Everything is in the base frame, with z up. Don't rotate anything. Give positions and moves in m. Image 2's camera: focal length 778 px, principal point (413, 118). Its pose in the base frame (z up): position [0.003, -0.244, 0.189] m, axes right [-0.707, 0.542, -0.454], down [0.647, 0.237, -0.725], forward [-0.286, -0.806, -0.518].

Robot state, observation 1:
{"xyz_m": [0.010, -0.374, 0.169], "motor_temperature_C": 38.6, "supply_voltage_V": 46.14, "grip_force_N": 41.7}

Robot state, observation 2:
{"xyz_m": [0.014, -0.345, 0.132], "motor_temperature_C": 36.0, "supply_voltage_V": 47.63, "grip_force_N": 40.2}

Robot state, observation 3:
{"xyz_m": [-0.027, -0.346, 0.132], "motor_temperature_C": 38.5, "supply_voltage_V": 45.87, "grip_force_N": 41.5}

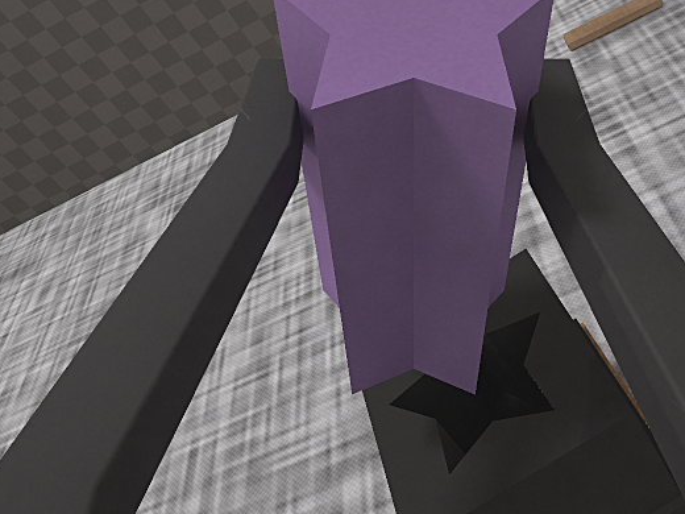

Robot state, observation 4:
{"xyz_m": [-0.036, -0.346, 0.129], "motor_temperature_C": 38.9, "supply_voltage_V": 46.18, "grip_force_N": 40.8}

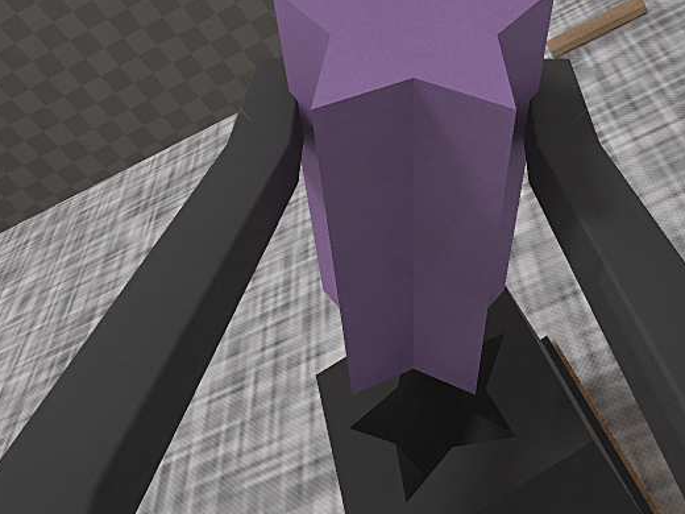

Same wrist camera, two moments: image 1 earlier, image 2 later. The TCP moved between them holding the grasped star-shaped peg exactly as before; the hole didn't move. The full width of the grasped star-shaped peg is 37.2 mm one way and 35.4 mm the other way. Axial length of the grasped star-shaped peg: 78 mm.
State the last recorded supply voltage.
46.18 V
